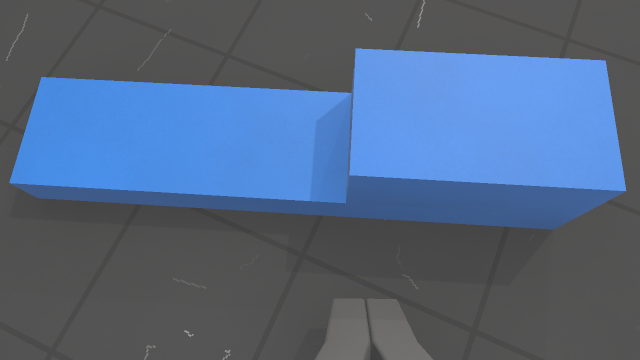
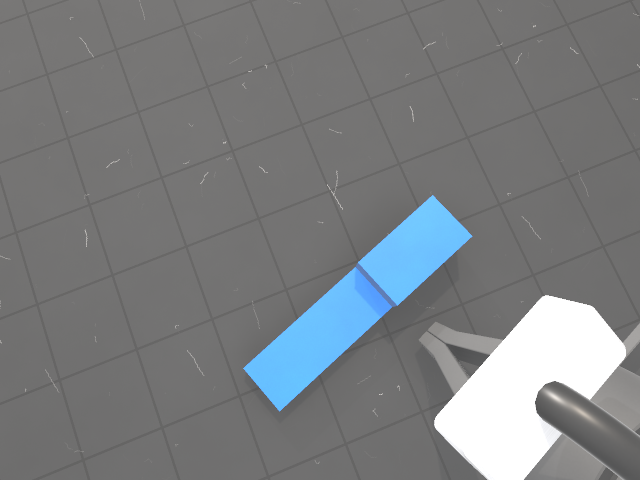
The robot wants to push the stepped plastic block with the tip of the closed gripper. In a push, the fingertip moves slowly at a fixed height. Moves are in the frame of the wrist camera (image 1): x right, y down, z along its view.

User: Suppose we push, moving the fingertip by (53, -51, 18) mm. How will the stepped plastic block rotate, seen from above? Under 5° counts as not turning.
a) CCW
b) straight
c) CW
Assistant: a
